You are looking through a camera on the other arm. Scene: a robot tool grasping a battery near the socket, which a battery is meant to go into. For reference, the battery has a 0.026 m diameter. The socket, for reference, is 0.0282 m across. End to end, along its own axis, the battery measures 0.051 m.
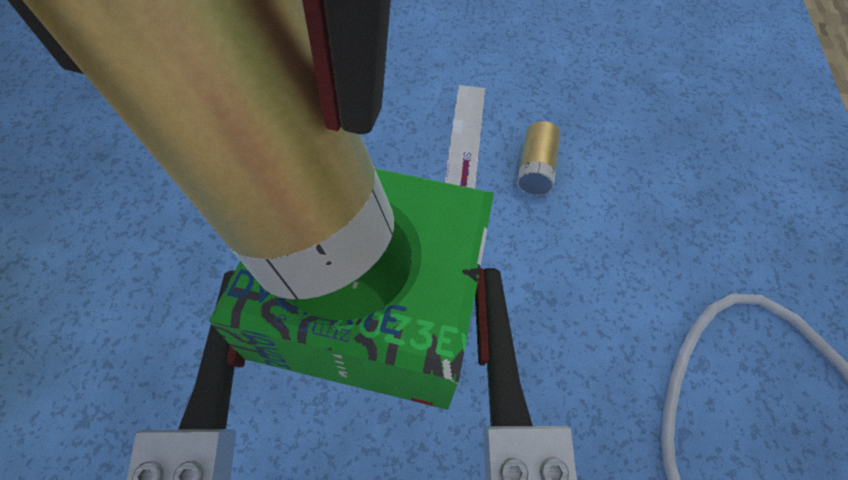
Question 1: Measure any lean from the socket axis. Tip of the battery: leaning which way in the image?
Right
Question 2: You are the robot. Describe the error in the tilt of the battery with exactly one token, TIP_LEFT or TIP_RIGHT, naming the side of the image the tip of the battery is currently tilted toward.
TIP_RIGHT
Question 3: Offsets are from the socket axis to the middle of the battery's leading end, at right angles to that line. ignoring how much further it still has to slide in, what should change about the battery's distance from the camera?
make it farther
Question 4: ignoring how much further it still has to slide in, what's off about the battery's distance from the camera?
it's too close
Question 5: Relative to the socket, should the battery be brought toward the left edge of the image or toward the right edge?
It should be brought toward the right edge.
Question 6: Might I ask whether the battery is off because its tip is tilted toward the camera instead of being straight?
Yes
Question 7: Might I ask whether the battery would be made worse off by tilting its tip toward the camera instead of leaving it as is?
Yes
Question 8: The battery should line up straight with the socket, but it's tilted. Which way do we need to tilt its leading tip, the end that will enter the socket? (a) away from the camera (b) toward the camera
a
